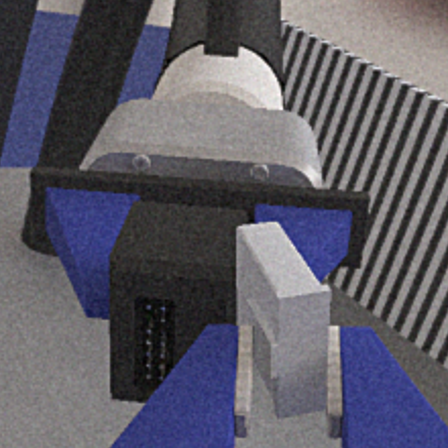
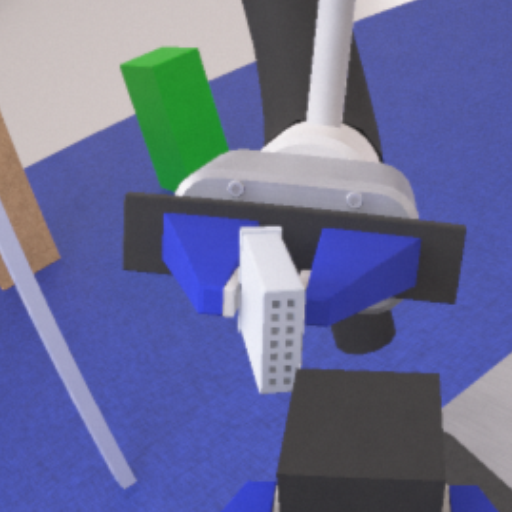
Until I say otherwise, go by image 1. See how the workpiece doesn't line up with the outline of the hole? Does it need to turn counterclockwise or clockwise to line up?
clockwise

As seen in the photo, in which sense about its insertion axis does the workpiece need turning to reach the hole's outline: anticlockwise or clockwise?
clockwise

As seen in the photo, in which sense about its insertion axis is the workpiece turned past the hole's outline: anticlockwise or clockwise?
anticlockwise

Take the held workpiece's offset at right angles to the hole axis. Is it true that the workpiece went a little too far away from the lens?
No

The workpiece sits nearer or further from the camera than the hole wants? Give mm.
Nearer, 23.6 mm.

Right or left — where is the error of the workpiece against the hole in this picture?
Right

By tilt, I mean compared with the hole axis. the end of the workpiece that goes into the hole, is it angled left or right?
left
